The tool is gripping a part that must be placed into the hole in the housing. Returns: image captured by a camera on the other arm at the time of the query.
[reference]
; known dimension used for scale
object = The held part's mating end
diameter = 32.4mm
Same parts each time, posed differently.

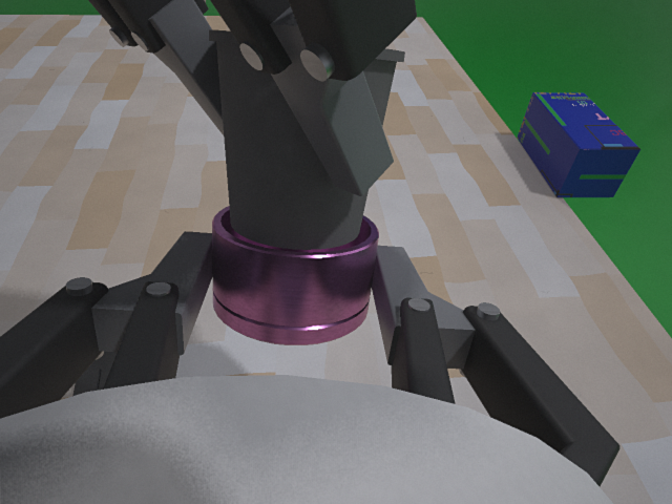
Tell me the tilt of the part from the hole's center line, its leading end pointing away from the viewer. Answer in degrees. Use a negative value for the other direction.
0
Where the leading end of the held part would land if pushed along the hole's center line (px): [296, 224]

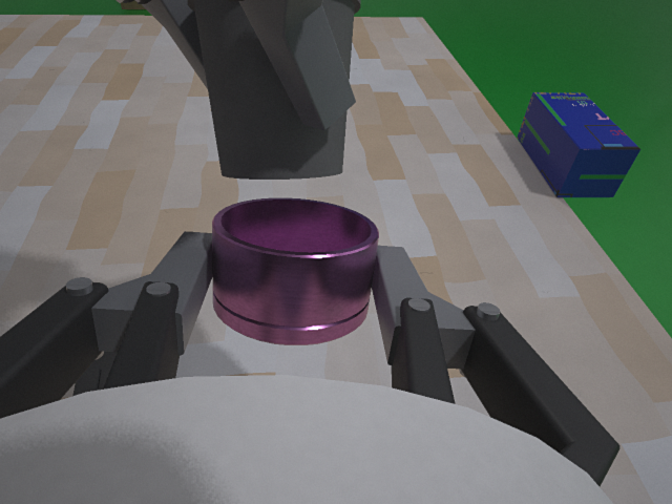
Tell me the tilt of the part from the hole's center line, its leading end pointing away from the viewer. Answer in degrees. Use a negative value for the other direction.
-8
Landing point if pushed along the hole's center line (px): [280, 207]

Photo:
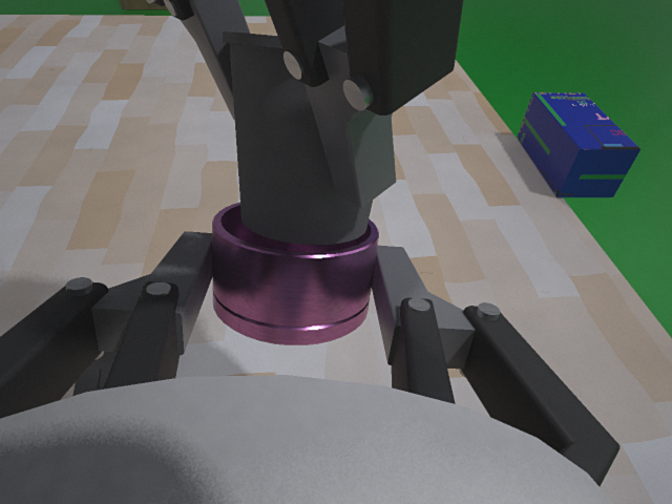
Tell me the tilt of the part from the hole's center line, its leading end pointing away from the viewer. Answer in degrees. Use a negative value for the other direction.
0
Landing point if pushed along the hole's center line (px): [304, 221]

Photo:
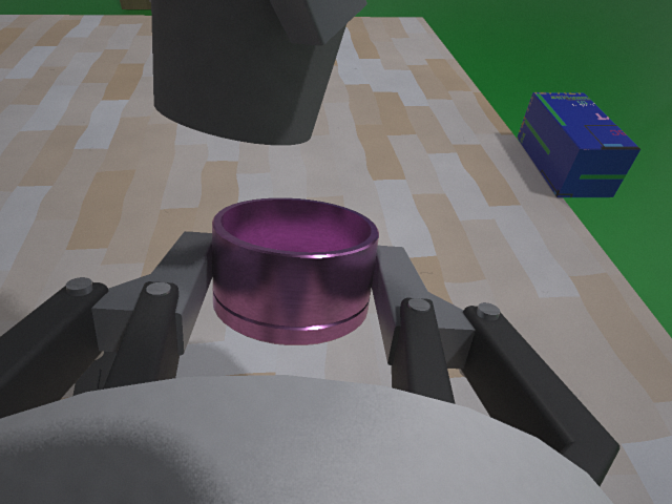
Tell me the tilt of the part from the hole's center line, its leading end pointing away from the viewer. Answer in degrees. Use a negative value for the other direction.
6
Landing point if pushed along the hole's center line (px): [234, 233]

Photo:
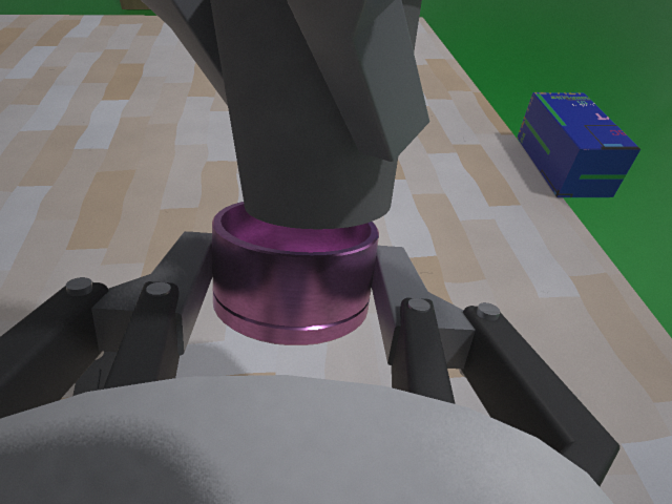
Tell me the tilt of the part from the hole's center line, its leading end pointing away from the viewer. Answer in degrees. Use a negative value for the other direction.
1
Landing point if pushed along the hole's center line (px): [314, 243]

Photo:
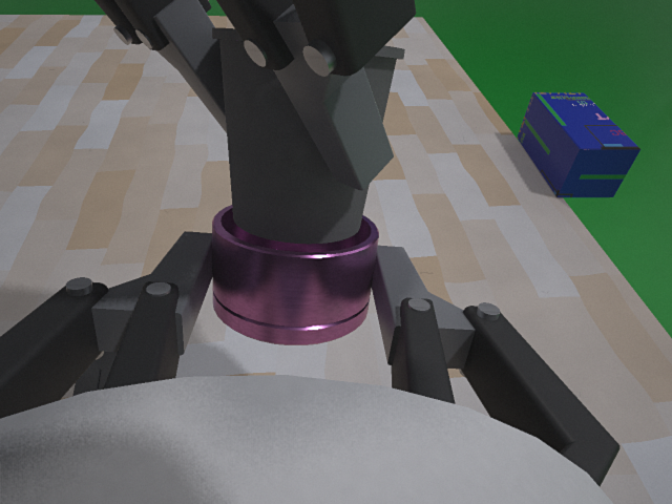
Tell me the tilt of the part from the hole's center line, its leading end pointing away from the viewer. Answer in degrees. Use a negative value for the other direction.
0
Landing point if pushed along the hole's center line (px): [297, 222]

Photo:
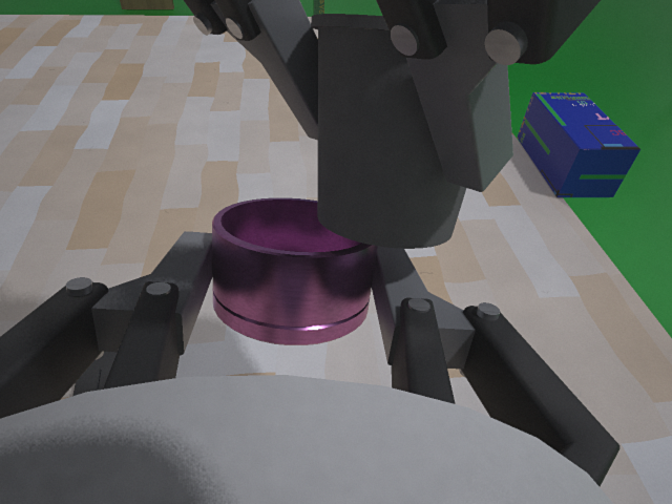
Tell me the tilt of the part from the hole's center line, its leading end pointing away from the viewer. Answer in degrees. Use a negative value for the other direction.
0
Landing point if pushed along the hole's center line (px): [381, 240]

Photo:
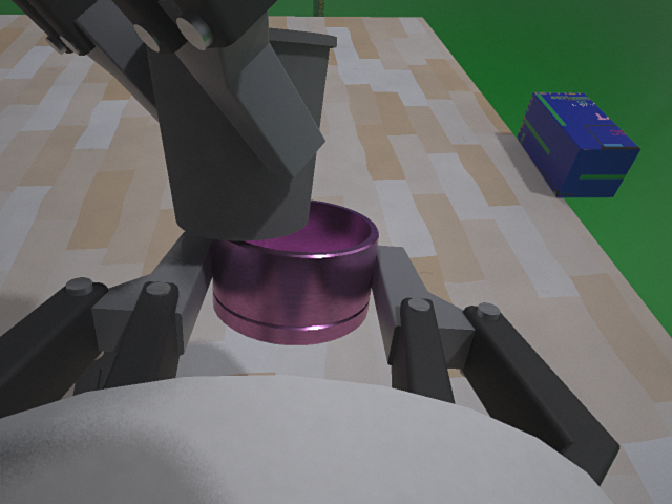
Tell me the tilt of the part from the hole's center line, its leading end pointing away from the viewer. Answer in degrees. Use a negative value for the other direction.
-1
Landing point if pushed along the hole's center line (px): [243, 220]
